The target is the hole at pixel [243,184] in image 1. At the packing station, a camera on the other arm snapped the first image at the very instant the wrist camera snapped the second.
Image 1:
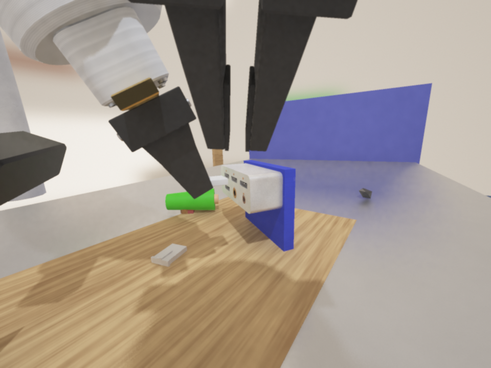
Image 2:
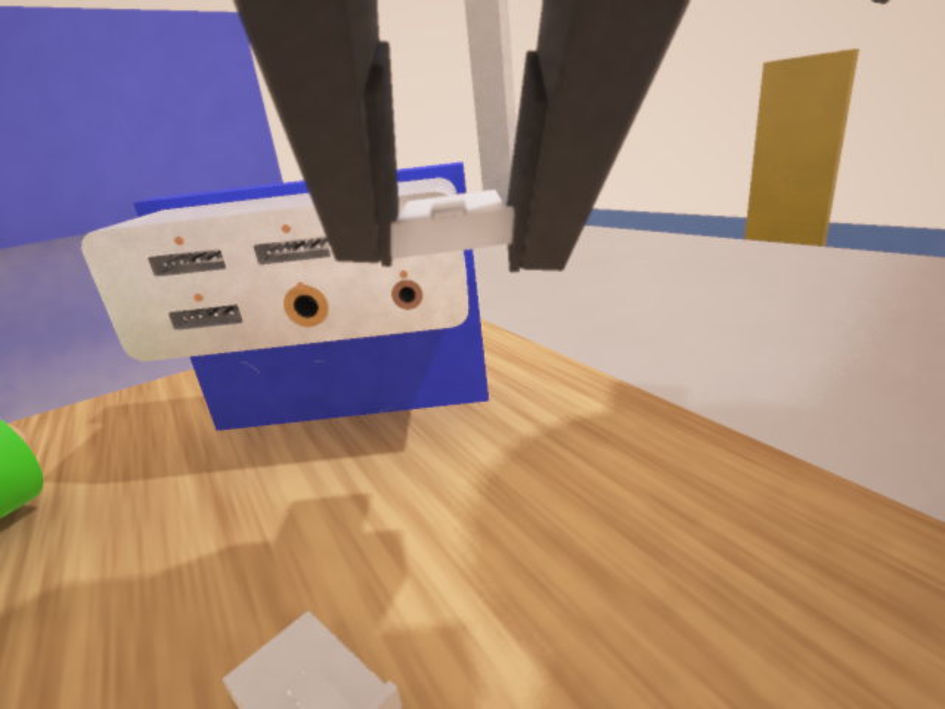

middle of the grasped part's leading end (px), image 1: [224, 179]
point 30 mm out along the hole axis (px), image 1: [209, 188]
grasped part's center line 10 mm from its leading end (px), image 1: [211, 181]
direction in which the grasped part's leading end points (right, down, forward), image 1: [0.93, -0.11, 0.36]
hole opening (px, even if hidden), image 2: [397, 238]
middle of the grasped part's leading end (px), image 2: [452, 207]
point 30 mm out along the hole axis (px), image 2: [381, 272]
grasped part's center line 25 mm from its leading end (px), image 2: [451, 233]
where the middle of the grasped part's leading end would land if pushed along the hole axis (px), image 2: [453, 194]
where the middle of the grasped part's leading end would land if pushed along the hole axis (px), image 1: [249, 177]
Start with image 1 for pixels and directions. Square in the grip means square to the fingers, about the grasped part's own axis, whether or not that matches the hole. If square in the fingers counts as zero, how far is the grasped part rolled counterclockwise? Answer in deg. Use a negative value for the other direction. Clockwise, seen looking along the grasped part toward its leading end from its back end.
10
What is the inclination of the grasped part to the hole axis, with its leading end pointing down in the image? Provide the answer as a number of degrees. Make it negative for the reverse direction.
0
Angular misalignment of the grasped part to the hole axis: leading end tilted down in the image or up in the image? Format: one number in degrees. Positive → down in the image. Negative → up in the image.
0
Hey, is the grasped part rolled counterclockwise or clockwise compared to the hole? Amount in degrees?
counterclockwise, 1 deg
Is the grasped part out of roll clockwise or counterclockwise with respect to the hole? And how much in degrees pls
counterclockwise, 1 deg
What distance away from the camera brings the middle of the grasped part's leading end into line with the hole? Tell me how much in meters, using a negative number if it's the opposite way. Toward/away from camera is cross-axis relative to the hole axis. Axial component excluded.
0.0156
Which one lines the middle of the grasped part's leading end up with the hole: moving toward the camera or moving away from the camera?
away
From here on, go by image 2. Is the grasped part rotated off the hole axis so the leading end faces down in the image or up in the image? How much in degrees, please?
0 deg
